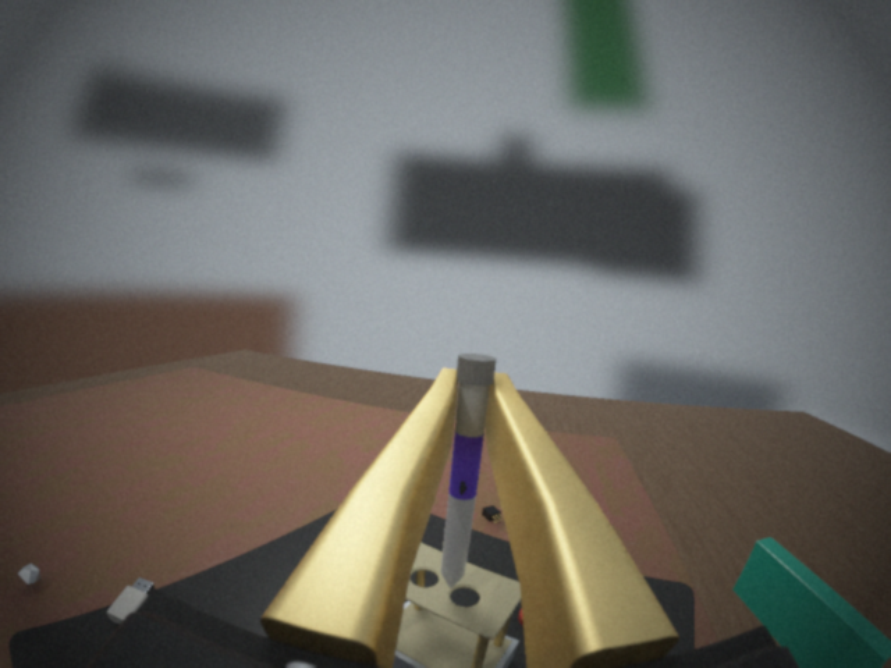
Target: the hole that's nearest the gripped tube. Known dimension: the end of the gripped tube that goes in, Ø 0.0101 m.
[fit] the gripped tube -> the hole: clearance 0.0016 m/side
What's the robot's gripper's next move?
Move the gripped tube 0.67 cm right. Then push it straight in.
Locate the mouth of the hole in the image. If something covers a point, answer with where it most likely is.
(465, 595)
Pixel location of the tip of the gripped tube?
(450, 585)
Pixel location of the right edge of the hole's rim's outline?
(480, 597)
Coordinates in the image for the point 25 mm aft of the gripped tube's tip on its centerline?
(456, 543)
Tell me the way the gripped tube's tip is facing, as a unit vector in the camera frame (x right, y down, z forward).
[-0.08, 0.99, 0.12]
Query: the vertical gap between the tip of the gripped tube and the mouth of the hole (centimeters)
0.46 cm
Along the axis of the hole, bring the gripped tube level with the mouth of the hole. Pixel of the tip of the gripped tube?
(449, 592)
